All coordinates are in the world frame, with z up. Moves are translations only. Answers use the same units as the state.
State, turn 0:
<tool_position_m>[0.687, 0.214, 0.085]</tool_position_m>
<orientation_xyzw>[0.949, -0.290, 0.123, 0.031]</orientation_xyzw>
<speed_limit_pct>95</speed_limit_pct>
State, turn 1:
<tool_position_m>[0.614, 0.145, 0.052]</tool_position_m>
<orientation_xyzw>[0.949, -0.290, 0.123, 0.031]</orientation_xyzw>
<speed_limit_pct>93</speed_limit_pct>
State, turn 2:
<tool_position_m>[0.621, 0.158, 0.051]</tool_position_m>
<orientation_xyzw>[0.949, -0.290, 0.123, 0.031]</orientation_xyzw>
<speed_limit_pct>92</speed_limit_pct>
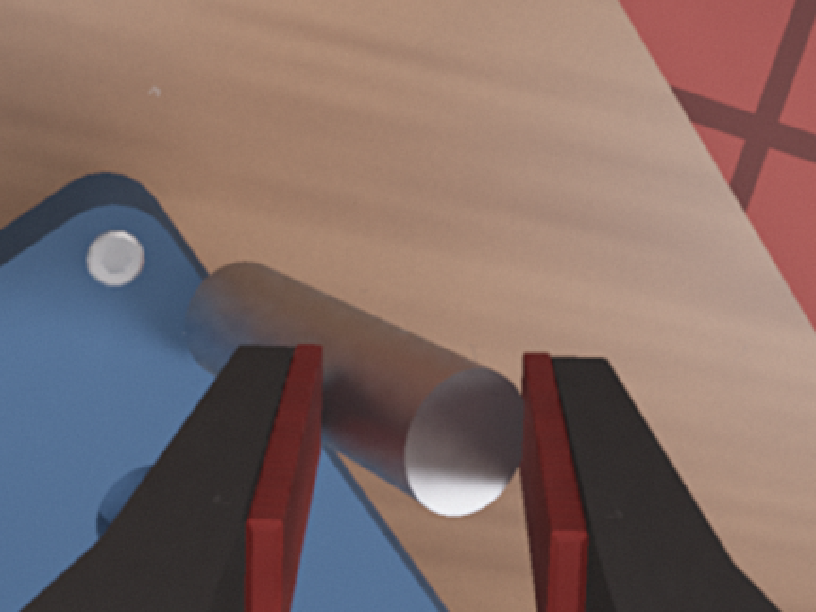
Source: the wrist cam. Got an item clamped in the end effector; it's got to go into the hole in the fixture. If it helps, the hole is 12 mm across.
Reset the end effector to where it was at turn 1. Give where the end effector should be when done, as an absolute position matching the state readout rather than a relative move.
[0.614, 0.145, 0.052]

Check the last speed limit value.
92%

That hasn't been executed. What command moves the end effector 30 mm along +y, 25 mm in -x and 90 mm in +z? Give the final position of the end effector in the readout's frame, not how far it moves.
[0.596, 0.188, 0.141]
